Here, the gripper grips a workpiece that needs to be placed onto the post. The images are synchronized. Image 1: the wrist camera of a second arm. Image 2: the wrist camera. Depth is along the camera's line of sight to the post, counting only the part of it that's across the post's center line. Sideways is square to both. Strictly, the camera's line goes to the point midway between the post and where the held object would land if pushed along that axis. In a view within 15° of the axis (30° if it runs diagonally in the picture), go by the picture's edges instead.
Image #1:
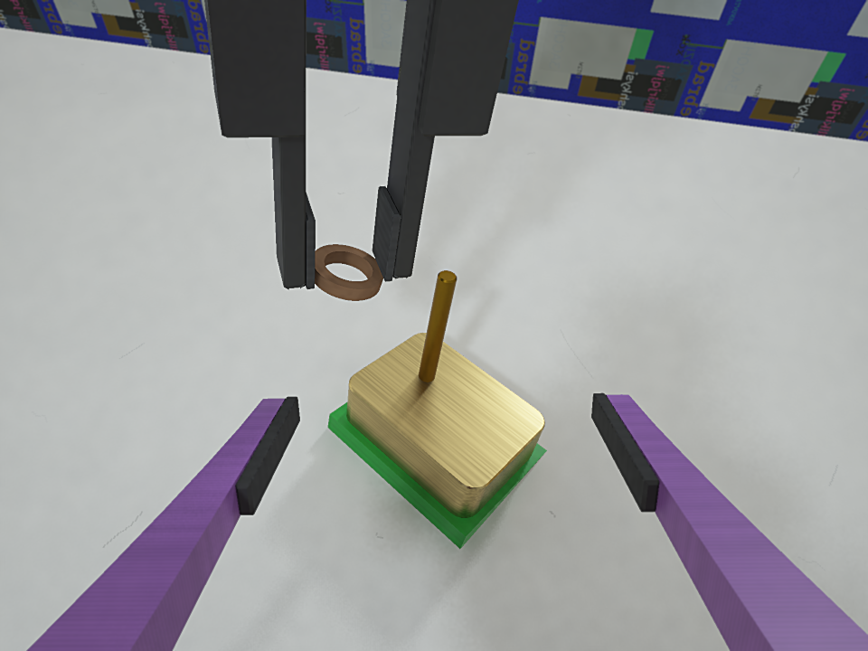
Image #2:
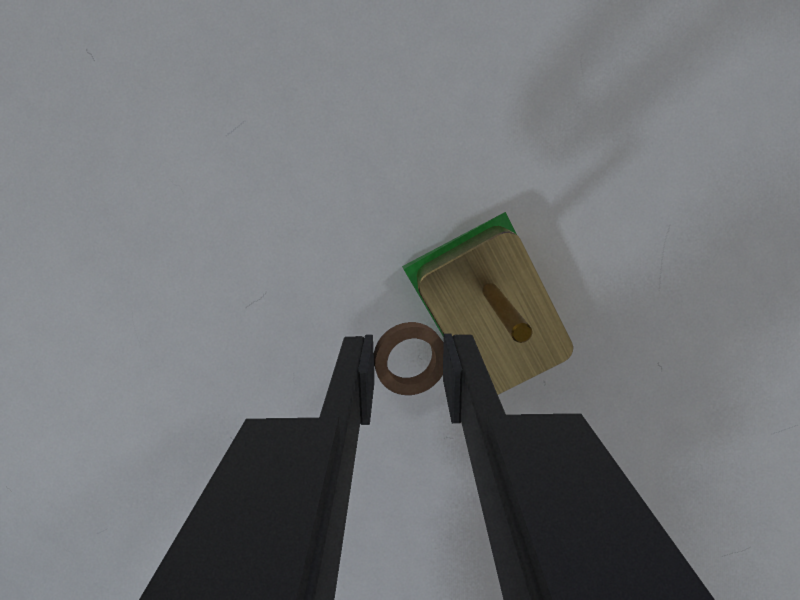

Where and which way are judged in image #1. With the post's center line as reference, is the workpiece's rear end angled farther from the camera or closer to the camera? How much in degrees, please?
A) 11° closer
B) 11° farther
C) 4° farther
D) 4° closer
C

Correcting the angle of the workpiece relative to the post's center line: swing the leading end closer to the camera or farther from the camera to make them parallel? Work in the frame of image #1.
farther

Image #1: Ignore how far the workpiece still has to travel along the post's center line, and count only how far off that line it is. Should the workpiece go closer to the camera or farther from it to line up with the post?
Farther

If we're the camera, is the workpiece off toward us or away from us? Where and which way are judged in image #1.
toward us

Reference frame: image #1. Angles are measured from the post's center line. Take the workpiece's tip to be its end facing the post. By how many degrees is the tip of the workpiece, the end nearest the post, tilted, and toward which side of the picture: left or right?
11° to the left

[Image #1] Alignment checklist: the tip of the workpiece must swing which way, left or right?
right

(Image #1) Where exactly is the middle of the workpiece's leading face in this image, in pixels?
x=345, y=278

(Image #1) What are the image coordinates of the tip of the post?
x=447, y=275

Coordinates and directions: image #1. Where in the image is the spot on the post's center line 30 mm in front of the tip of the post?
x=466, y=187

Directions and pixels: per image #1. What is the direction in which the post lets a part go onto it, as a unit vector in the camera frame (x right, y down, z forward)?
[-0.15, 0.73, 0.67]

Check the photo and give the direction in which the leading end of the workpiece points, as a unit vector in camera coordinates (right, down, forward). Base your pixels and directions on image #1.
[-0.33, 0.74, 0.59]

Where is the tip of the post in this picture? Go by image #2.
x=522, y=333

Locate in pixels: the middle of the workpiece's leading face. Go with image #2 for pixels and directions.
x=408, y=355

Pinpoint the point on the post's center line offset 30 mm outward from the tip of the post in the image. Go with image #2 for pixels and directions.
x=559, y=382

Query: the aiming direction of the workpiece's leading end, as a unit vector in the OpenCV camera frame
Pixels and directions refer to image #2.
[-0.20, -0.28, 0.94]

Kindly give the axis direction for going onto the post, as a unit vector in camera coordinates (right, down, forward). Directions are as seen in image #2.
[0.00, -0.29, 0.96]

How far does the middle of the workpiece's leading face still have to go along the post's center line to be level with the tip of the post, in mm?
5.7 mm

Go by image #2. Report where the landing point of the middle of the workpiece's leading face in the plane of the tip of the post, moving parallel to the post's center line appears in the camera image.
x=408, y=347

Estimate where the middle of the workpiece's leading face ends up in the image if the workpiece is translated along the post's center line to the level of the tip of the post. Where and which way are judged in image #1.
x=344, y=294

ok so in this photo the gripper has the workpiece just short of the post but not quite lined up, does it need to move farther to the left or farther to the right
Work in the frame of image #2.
farther to the right
